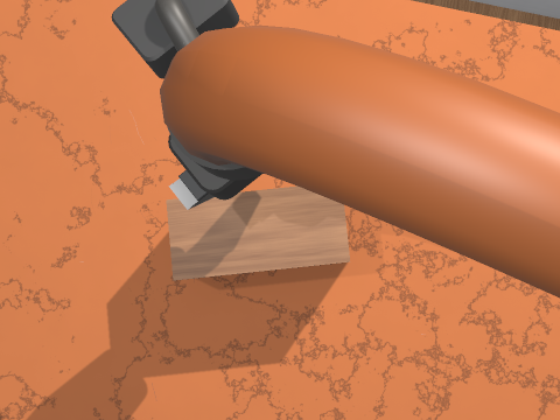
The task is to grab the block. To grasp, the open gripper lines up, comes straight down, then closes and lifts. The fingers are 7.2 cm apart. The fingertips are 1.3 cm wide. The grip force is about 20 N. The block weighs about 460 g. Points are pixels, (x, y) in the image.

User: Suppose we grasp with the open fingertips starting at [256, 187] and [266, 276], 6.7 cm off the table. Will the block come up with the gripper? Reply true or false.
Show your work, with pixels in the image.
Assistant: Way in: clear.
The fingers overlap it by 2.3 cm from their tips.
Width at the pads: 6.1 cm
Once gripped, the pads press on it head-on.
Weight: about 460 g
Center of mass: [263, 233], 0.2 cm horizontally from the middle of where it's gripped
The pads can hold that.
Answer: true
